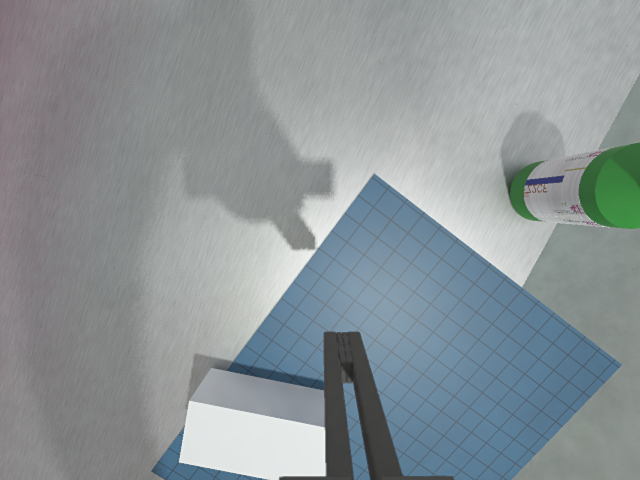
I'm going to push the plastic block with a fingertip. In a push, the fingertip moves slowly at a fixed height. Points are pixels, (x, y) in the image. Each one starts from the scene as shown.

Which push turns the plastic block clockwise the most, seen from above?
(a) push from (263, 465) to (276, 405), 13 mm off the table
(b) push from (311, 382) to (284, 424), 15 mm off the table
(b)

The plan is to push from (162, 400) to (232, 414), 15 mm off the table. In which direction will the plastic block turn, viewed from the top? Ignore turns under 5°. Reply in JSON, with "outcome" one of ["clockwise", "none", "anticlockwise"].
{"outcome": "none"}

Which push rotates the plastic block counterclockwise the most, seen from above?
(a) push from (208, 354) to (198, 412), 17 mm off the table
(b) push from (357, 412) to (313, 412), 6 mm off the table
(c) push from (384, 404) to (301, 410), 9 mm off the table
(a)

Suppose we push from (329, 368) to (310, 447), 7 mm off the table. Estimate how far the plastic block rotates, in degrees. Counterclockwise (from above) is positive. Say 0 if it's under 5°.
-42

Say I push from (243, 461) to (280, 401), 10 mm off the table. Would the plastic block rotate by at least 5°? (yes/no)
yes
